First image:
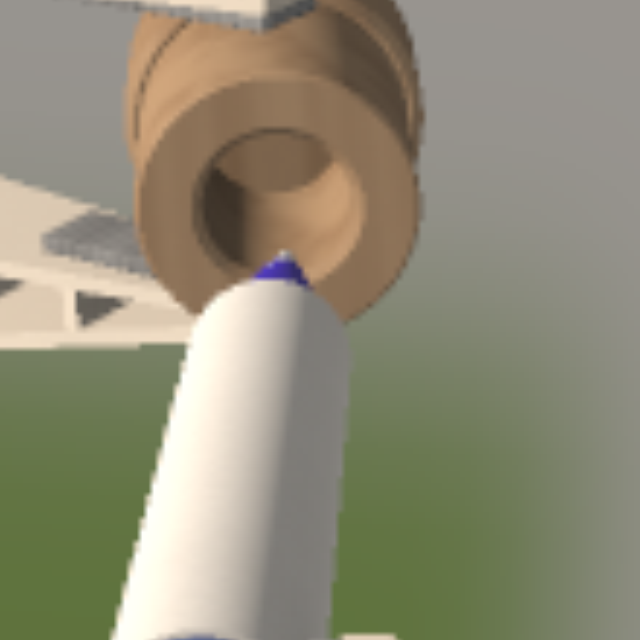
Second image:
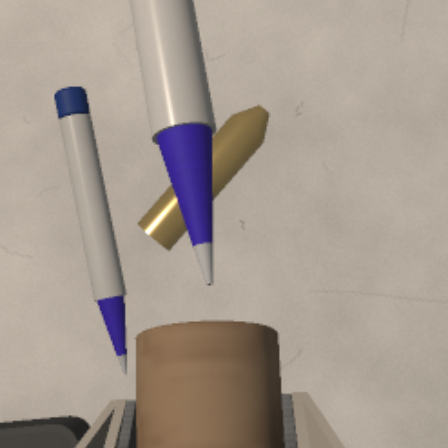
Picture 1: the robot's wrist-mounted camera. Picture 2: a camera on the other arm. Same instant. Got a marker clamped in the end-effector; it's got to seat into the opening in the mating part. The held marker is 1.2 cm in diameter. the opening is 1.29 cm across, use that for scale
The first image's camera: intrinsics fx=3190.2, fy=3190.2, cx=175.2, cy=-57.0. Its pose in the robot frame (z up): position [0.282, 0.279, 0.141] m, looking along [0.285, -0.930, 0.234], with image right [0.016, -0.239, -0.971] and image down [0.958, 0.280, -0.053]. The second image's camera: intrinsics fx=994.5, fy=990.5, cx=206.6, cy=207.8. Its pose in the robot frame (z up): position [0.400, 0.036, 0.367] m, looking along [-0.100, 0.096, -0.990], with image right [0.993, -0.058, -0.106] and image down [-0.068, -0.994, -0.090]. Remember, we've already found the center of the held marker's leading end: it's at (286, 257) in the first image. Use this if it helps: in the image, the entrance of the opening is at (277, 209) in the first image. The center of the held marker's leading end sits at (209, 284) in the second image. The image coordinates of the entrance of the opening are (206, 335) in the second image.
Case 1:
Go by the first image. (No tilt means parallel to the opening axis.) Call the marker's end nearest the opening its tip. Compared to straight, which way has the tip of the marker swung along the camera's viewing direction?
Away from the camera
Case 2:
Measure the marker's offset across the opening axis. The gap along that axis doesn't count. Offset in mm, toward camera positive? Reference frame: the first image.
-1 mm
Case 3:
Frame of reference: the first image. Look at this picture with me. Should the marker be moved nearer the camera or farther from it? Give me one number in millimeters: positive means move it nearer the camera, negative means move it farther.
+1 mm
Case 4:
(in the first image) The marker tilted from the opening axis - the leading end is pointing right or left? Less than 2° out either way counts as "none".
Right
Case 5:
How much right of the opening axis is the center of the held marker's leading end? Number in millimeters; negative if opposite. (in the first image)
1
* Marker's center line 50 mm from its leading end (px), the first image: (253, 451)
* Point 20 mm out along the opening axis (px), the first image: (281, 301)
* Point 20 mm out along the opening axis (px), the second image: (203, 224)
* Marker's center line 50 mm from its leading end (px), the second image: (166, 29)
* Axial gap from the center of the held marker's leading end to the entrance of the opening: 9 mm
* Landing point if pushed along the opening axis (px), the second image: (211, 335)
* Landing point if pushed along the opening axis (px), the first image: (284, 217)
